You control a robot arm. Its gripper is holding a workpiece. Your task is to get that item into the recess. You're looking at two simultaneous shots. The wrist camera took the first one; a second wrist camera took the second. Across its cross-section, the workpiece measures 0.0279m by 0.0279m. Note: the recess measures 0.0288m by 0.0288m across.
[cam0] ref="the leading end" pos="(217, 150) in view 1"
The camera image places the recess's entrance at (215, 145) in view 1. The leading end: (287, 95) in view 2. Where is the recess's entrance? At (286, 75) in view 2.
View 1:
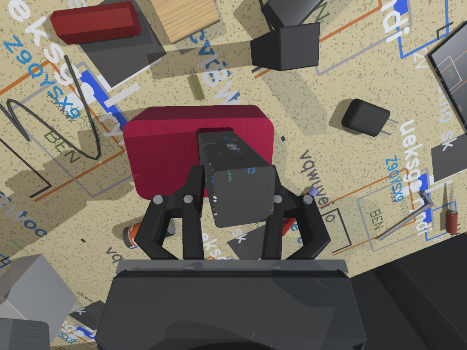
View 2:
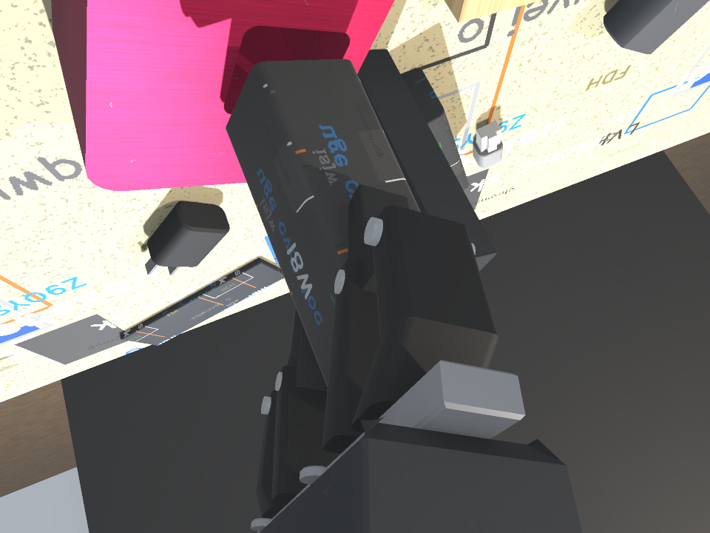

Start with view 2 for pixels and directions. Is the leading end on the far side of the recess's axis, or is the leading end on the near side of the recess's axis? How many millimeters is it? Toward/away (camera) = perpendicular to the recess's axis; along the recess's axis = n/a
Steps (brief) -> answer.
View 2: leading end at (287, 95), recess at (286, 75)
View 1: leading end at (217, 150), recess at (215, 145)
Let g be the gap along the axis, d the offset away from view 2's camera, and s the offset to the right in view 2
s ≈ -1.9 mm
In view 2 it looks 4.6 mm out along the axis: 0.75 g + 0.66 d + 0.01 s = 4.6
In view 1 it looks 3.2 mm out along the axis: 0.34 g - 0.56 d - 0.76 s = 3.2
Solving: g = 5.8 mm, d = 0.4 mm
So: 0.4 mm to the far side

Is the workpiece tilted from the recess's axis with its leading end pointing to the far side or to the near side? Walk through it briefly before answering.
Leading end at (287, 95)
30 mm back along its center line: (330, 198)
If it were straight, that would be at (327, 190)
The difference has a component of 10.2 px to the far side
At about 2.04 px/mm, that's 10.2 / 2.04 = 5.0 mm
Its rear end leans asin(5.0 / 30) = 10° that way, so its leading end points to the near side
So: near side

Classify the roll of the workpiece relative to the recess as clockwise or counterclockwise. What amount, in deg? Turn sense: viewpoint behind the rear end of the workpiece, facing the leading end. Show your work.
Across its leading end, its midline runs from (238, 99) to (331, 92)
Matched to the recess, that would run from (238, 99) to (331, 92)
So it's rolled about 0°
So: 0 degrees

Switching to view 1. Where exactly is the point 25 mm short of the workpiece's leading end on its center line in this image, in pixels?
(223, 160)

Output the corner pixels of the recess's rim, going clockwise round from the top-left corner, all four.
(195, 128), (234, 127), (234, 161), (198, 163)

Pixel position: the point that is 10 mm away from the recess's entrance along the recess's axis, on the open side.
(215, 150)

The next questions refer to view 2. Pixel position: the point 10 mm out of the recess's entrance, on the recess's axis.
(298, 104)

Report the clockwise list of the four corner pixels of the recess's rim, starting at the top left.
(246, 24), (354, 33), (316, 114), (221, 114)

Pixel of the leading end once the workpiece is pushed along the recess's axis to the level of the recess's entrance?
(279, 79)

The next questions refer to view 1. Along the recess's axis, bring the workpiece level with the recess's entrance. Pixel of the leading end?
(217, 147)
